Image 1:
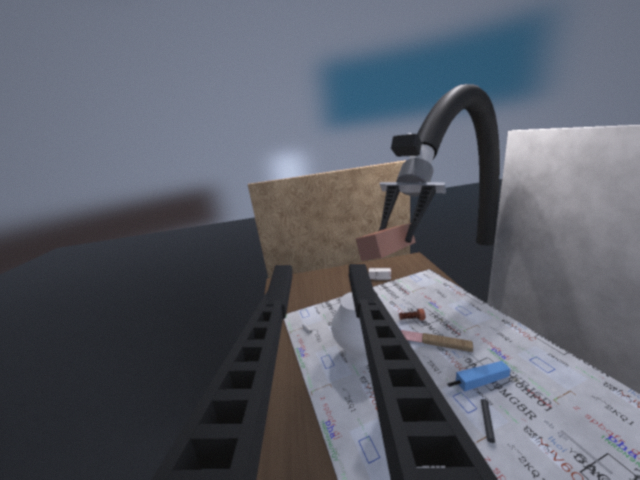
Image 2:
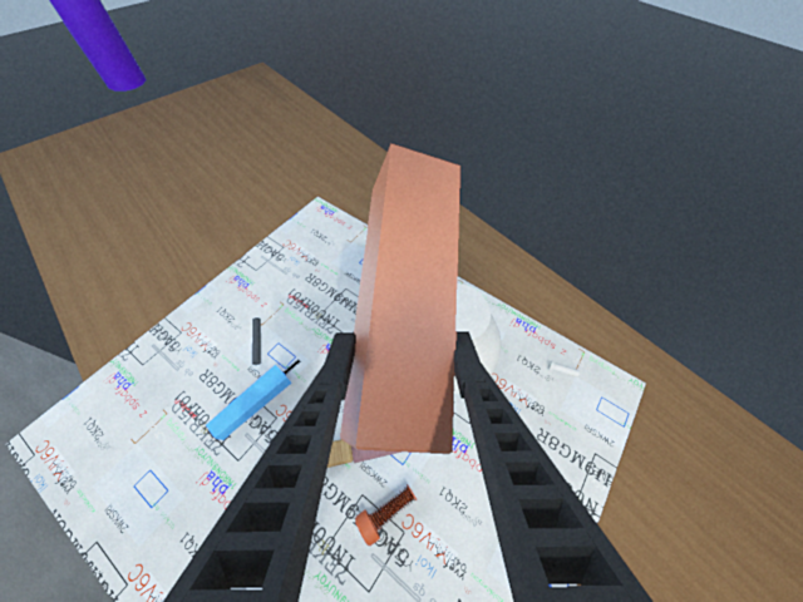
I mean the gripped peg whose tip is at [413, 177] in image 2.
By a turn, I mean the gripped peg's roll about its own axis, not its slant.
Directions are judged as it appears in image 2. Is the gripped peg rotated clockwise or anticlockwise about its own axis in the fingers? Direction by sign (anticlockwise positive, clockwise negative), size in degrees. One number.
-19

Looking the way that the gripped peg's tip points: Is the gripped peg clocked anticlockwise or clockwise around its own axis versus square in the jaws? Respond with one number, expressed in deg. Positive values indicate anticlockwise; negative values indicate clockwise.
-19

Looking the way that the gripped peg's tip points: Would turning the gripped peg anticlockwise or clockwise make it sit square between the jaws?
Anticlockwise

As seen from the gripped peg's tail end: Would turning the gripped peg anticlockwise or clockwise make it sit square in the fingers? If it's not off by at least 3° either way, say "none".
Anticlockwise
